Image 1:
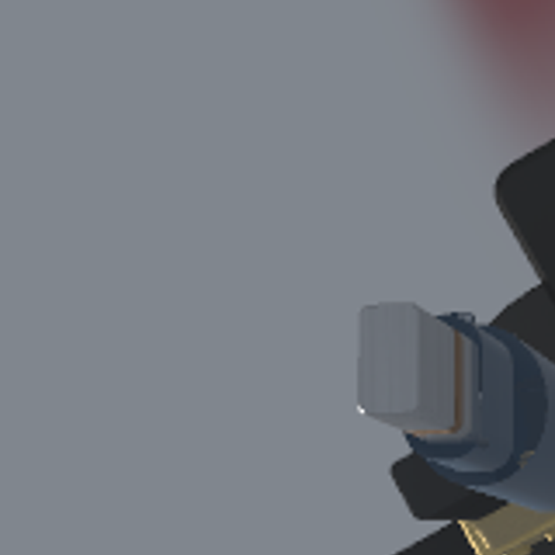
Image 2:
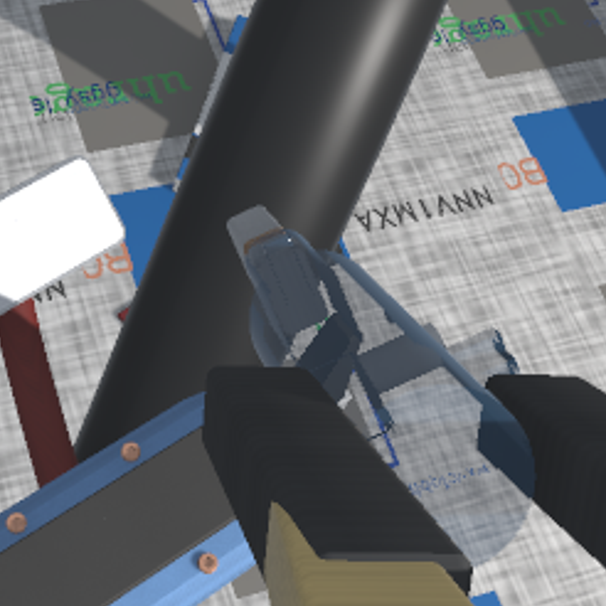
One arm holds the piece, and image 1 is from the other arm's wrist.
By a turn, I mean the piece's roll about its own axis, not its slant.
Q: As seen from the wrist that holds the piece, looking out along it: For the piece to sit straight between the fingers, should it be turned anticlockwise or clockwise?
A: clockwise
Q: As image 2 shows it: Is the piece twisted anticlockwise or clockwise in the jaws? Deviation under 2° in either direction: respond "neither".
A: anticlockwise
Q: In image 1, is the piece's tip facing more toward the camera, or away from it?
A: toward
